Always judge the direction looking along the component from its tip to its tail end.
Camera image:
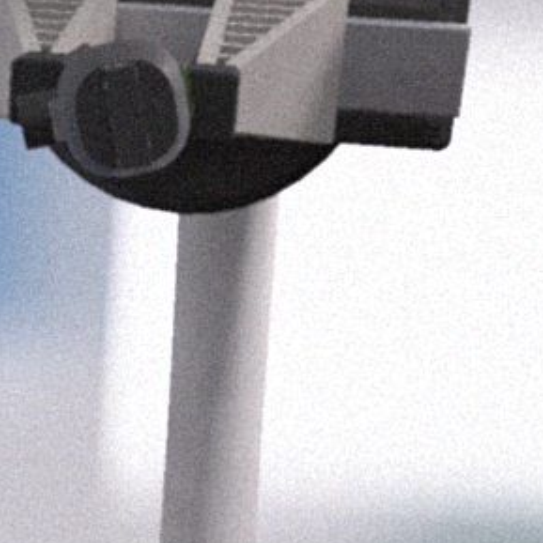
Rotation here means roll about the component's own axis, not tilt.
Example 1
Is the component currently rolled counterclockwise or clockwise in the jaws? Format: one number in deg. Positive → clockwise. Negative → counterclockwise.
-14.9
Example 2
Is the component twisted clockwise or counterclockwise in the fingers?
counterclockwise
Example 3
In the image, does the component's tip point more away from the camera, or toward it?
toward
